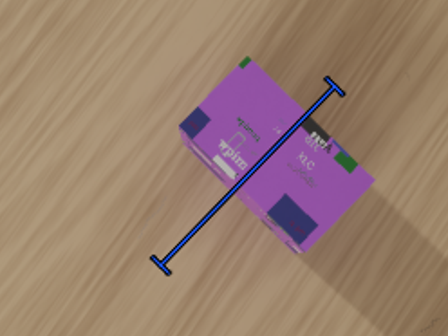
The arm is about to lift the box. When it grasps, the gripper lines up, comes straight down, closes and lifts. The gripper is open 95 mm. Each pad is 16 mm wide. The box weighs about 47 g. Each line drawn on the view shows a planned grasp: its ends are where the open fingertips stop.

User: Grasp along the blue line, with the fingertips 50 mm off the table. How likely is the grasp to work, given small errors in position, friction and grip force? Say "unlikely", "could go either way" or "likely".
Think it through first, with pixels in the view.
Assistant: Open fingertips: [160, 265] and [334, 86]
Way in: clear.
The fingers overlap it by 30 mm from their tips.
Width at the pads: 35 mm
Once gripped, the pads press on it head-on.
Weight: about 47 g
Center of mass: [272, 160], 3 mm horizontally from the middle of where it's gripped
The pads can hold that.
Answer: likely
